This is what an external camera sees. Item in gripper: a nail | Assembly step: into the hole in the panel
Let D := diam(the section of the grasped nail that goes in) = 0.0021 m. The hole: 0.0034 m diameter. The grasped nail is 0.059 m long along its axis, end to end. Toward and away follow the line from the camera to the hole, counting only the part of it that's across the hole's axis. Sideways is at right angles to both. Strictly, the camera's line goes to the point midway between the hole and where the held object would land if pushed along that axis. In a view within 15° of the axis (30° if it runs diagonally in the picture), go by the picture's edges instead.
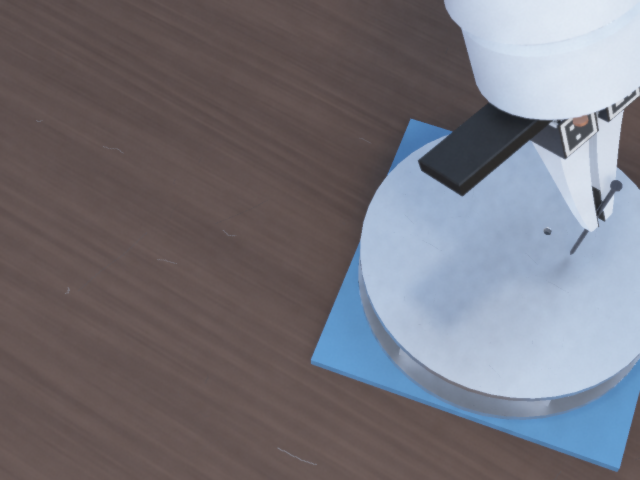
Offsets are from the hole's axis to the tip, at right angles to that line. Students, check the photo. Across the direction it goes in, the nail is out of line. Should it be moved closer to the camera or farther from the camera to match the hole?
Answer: Farther

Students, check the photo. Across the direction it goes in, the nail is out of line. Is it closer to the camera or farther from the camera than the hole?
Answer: Closer

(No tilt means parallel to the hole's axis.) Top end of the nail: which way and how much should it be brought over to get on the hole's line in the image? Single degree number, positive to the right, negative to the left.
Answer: -6°

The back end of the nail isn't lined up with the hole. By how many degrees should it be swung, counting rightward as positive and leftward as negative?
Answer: -6°

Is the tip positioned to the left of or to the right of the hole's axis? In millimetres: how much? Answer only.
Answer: right, 12.0 mm

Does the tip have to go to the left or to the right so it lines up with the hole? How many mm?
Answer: left, 12.0 mm

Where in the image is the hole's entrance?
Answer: (547, 231)

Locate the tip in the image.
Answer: (570, 254)

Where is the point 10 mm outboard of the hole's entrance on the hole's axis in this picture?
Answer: (552, 219)

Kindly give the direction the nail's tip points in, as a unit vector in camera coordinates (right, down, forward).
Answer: [-0.10, 0.45, 0.89]

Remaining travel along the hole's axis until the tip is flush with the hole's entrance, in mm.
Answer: 0.9 mm

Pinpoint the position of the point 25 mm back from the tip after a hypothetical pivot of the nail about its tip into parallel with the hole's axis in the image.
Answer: (582, 224)

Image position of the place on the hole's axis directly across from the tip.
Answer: (548, 230)

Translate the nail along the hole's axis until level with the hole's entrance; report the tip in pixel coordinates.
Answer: (569, 255)
